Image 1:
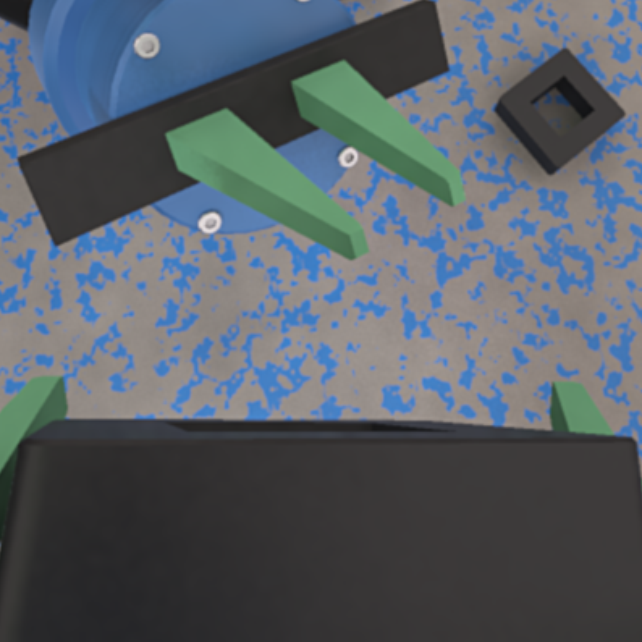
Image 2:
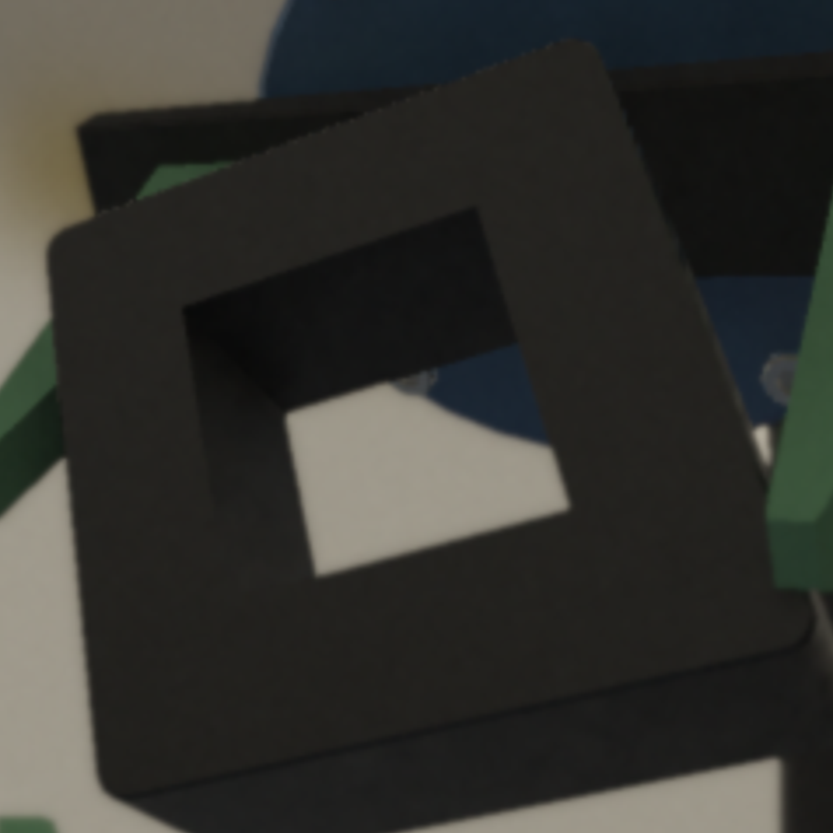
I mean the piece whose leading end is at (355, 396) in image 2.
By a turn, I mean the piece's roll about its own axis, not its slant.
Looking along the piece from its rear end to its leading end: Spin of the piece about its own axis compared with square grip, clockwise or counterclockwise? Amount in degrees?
19.6 deg clockwise
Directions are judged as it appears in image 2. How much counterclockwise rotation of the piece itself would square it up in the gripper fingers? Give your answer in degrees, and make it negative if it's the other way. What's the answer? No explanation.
-19.6
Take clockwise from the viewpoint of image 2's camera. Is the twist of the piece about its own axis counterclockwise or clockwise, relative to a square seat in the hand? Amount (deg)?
19.6 deg counterclockwise
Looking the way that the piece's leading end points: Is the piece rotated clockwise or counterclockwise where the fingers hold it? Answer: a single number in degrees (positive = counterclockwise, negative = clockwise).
-19.6
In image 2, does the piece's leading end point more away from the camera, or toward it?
toward
